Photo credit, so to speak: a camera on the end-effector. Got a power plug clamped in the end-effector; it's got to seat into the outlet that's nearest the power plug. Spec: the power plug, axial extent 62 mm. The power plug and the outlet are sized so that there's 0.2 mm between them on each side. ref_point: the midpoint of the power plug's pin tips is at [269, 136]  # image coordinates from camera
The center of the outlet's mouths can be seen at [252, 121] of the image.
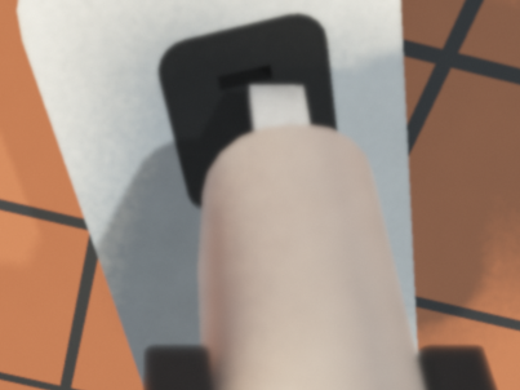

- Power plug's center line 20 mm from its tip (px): [282, 236]
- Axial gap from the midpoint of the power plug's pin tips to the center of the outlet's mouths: 0.007 m
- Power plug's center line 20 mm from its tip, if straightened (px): [284, 235]
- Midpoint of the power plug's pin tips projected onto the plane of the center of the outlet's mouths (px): [264, 106]
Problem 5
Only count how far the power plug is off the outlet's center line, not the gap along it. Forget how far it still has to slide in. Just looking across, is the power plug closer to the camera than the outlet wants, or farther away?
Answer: closer
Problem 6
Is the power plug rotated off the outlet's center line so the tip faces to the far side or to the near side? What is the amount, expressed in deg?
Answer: 0°
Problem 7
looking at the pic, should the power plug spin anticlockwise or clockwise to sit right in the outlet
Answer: anticlockwise
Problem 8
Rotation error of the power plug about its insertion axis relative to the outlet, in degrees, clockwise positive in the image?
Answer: +14
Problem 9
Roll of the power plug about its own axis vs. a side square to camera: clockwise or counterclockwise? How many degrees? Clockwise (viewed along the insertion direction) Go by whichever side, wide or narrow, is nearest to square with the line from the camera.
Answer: Clockwise, 13°
